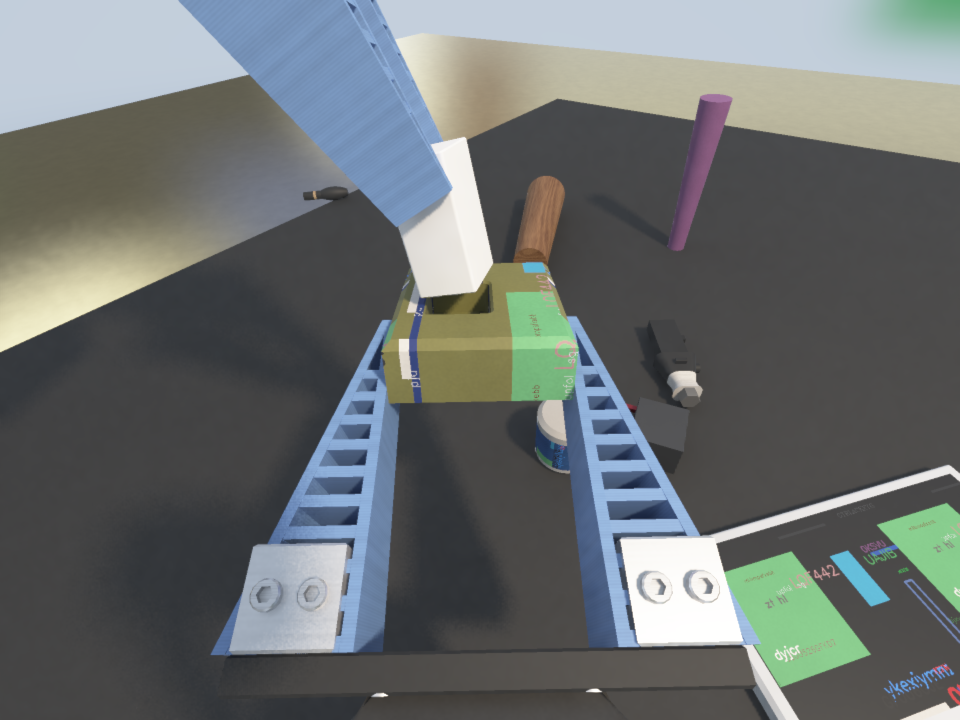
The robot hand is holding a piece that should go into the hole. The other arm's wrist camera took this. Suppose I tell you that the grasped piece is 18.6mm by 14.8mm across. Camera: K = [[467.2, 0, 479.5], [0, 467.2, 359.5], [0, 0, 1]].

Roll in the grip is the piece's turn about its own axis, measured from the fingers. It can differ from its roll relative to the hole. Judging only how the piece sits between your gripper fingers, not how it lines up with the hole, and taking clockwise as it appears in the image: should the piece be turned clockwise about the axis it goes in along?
No

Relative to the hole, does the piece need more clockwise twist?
No.

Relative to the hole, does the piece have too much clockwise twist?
Yes.

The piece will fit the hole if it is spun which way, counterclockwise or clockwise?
counterclockwise

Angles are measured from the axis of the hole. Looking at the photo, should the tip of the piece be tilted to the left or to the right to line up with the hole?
To the left.

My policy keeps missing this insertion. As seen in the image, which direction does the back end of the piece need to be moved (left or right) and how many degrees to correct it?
Right, 12 degrees
